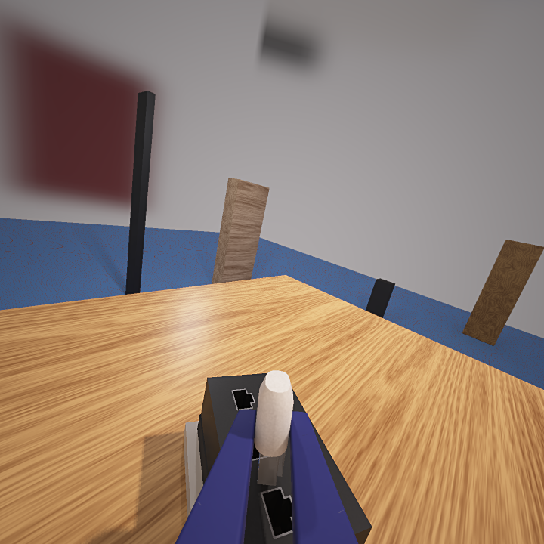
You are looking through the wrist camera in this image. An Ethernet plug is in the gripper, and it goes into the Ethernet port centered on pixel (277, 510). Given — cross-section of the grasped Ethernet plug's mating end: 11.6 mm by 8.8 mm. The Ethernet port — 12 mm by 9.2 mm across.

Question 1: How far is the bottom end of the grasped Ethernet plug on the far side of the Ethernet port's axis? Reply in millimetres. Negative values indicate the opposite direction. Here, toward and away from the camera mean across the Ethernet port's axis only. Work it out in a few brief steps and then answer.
Tip at [267, 468], Ethernet port at [277, 510]
Gap along the axis ≈ 2.9 mm
Pushed straight in, it lands at [265, 474]
Its miss has a component of 27.2 px to the far side
Scale that way ≈ 2.97 px/mm
Offset = 27.2 / 2.97 = 9.2 mm
Answer: +9.2

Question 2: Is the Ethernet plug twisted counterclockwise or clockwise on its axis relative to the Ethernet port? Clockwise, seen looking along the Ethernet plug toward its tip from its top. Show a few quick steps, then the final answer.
Across its tip, its midline runs from [255, 467] to [278, 469]
Matched to the Ethernet port, that would run from [255, 472] to [277, 465]
So it's rolled about 23° clockwise
Answer: Clockwise

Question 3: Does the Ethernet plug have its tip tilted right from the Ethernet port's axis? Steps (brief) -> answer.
Tip at [267, 468]
30 mm back along its center line: [275, 402]
If it were straight, that would be at [285, 404]
The difference has a component of 10.0 px left
At about 2.99 px/mm, that's 10.0 / 2.99 = 3.3 mm
Its top leans asin(3.3 / 30) = 6° that way, so its tip points right
Answer: Yes

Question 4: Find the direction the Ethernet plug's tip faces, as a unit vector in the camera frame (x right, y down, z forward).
[-0.10, 0.96, 0.27]

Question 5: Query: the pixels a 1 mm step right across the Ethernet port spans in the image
3.2

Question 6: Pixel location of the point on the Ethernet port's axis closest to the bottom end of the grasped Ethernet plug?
[279, 504]
